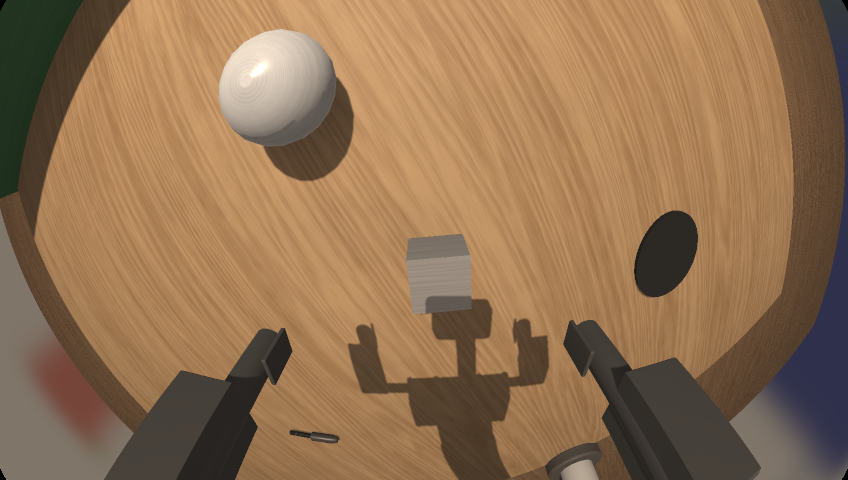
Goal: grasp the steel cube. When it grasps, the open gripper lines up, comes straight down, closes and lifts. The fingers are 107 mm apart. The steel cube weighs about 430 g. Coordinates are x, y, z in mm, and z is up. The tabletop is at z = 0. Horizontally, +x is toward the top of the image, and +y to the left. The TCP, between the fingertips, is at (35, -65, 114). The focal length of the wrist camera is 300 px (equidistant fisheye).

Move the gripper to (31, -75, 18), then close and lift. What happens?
It's held firmly, and lifts cleanly.

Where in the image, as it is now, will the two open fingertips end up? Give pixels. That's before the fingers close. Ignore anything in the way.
(358, 253) and (519, 248)

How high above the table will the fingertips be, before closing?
18 mm

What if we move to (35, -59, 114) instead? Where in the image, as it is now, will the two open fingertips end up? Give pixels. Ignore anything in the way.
(276, 338) and (552, 333)

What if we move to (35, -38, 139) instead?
(204, 370) and (516, 386)

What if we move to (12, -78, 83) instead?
(344, 337) and (555, 328)

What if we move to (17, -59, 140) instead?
(264, 416) and (563, 415)

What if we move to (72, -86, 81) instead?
(348, 221) and (590, 216)

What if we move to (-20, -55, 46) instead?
(331, 338) and (492, 336)

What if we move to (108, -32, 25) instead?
(282, 138) and (460, 126)

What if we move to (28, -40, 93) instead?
(261, 317) and (491, 318)
